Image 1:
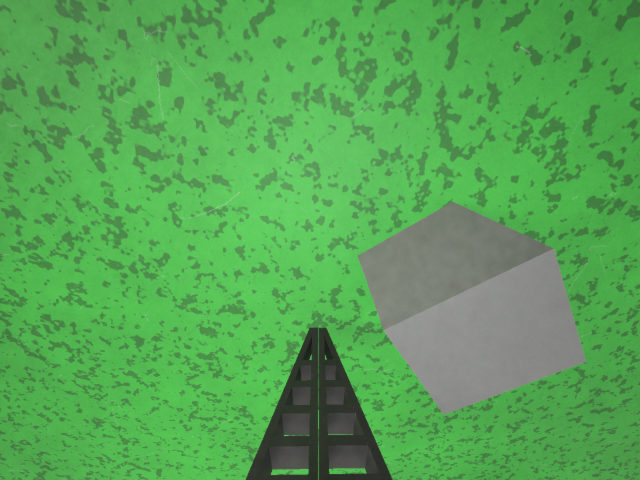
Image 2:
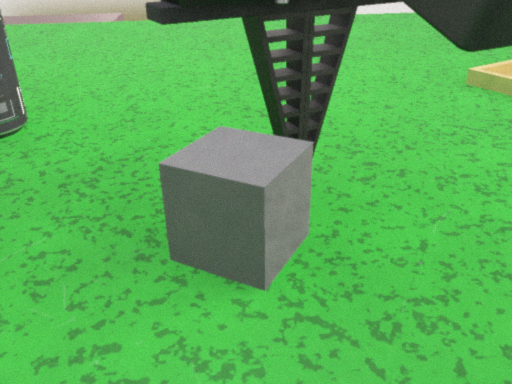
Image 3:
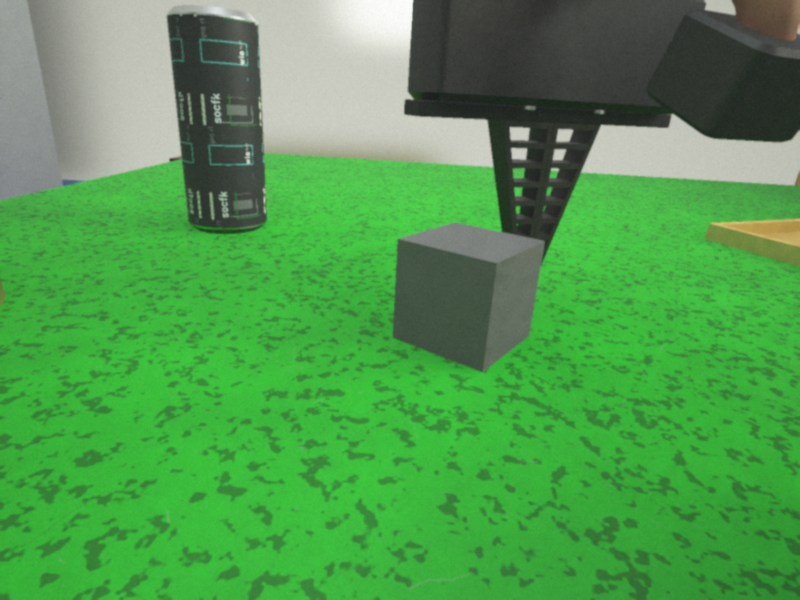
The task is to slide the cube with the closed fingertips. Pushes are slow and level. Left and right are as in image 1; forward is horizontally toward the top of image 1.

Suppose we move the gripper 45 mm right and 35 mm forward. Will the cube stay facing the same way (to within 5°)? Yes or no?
No

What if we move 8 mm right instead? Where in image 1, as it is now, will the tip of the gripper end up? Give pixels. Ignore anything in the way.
[337, 334]

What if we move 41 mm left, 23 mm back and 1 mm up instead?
[232, 374]

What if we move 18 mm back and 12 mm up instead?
[318, 387]
